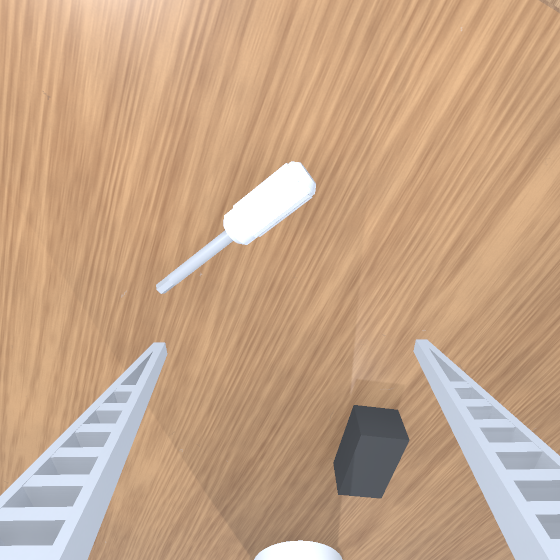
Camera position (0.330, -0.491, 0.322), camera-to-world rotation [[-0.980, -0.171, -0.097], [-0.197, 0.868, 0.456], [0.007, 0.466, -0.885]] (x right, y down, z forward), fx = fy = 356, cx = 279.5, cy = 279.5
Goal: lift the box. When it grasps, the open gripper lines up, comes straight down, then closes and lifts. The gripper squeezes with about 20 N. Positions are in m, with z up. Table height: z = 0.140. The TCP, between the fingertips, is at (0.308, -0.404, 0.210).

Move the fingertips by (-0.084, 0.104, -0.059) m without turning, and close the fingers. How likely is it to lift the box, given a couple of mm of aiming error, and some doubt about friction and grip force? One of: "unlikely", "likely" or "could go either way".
likely

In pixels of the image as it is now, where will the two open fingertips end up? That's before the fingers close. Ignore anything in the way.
(303, 430) and (444, 428)
